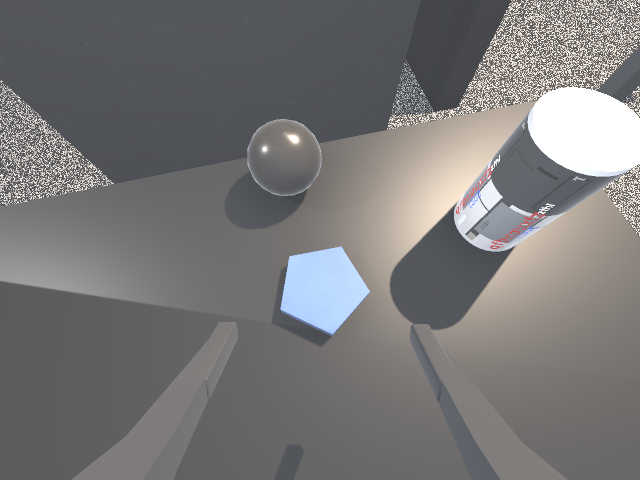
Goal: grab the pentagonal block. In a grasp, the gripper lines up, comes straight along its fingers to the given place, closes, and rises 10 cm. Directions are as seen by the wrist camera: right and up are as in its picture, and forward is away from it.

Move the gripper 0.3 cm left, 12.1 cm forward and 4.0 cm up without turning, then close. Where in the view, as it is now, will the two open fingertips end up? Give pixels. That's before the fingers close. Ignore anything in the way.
[270, 244] and [365, 245]

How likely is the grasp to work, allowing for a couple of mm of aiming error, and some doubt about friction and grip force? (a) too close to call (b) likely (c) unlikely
c

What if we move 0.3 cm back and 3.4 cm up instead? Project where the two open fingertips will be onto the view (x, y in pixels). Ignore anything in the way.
[235, 262] and [411, 264]

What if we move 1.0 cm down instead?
[237, 351] and [409, 354]

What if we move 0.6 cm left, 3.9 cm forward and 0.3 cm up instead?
[244, 306] and [380, 307]

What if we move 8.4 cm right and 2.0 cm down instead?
[408, 372] and [581, 374]
